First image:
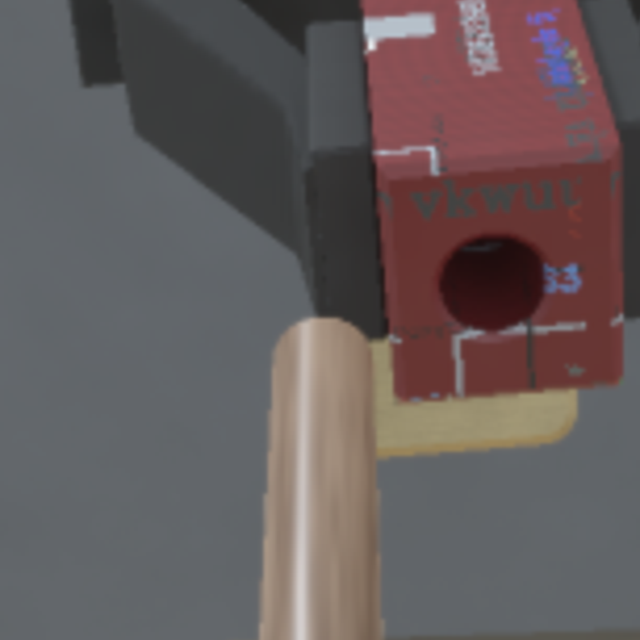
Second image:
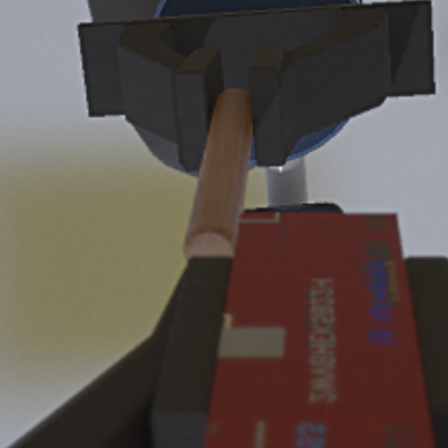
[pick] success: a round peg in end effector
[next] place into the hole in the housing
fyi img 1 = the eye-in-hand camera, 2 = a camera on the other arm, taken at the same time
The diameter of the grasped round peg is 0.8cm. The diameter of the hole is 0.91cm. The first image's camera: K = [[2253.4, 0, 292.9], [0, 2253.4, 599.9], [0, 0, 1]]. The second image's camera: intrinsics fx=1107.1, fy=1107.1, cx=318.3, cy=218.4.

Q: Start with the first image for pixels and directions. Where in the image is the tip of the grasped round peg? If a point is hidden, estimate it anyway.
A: [323, 356]
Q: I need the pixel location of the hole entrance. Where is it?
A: [493, 288]
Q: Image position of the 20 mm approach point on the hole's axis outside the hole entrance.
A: [513, 403]
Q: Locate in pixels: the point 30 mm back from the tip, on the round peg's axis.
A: [321, 553]
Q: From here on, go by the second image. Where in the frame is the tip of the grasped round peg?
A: [210, 252]
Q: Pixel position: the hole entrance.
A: [311, 284]
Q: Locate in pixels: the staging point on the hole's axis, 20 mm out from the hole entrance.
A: [312, 221]
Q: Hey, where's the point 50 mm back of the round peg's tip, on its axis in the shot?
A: [230, 135]
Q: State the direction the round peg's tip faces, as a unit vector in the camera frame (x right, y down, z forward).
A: [0.02, 0.40, -0.92]
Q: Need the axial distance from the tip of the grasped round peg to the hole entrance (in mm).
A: 12 mm
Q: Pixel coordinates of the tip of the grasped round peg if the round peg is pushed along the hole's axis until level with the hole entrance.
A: [202, 291]
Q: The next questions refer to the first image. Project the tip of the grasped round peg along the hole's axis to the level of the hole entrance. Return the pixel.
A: [321, 291]
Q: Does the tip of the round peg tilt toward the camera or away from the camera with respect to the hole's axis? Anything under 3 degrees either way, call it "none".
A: none
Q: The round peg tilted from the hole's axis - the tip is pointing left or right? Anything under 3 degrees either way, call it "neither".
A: neither
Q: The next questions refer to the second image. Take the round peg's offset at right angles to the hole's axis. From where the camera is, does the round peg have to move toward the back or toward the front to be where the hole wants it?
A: front
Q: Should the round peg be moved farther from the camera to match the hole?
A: No
